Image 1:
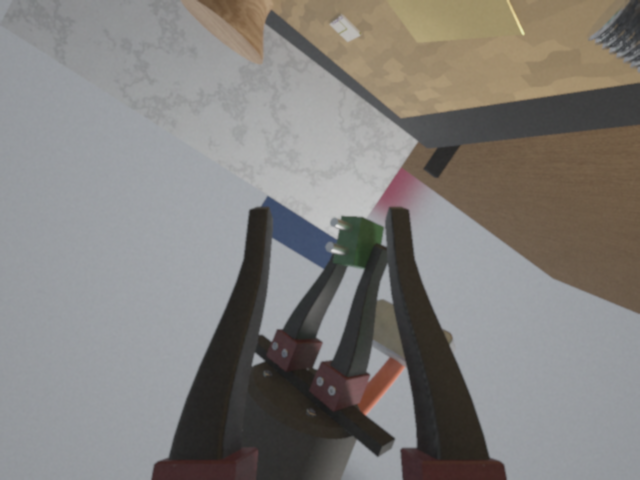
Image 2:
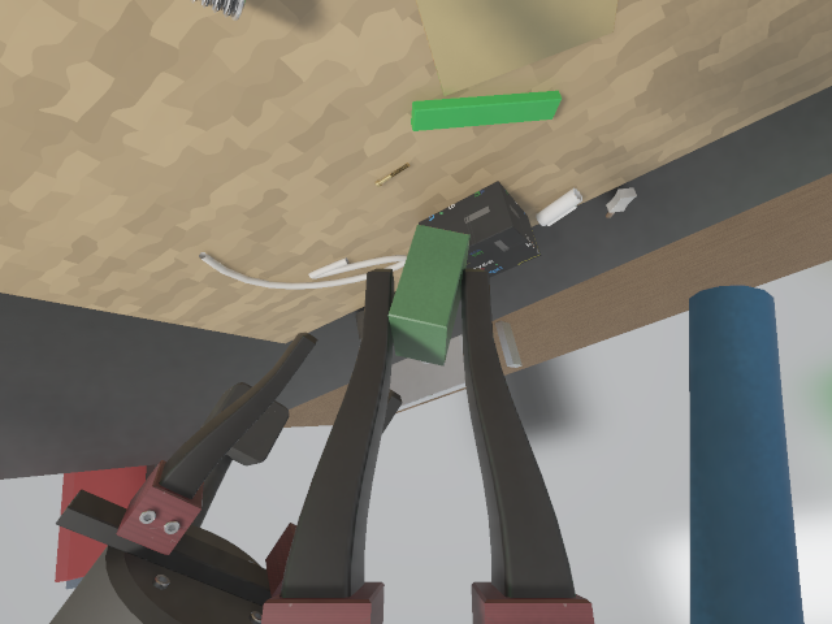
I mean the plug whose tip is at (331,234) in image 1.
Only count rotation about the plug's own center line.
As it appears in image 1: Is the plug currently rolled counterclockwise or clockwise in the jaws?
counterclockwise

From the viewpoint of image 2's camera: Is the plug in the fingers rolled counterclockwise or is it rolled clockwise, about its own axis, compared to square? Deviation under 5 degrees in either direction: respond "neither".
clockwise

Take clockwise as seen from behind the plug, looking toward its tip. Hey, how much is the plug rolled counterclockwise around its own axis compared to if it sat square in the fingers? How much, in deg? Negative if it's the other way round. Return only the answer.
-14

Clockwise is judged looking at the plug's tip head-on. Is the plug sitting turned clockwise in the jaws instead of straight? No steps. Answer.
no
